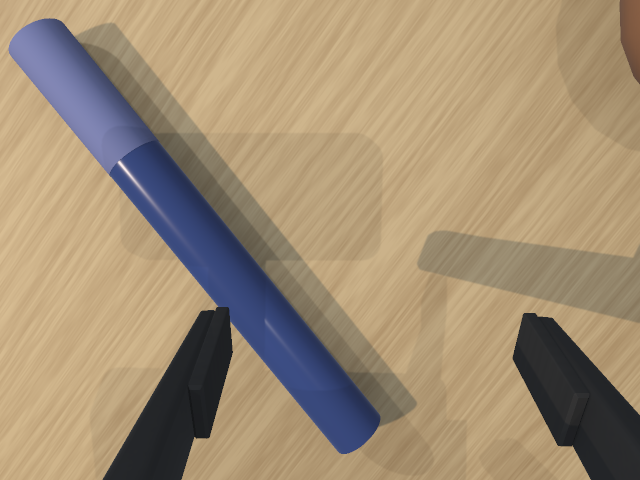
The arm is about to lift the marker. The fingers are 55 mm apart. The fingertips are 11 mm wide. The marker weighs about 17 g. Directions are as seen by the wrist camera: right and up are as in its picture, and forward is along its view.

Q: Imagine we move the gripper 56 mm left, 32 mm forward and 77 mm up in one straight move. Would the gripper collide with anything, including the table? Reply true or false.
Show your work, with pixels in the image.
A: Path of the gripper's tip: (373, 332) to (145, 14)
Height above the table: 51 mm to 10 mm
After 82 mm, a finger hits the marker at (63, 78).
Answer: true
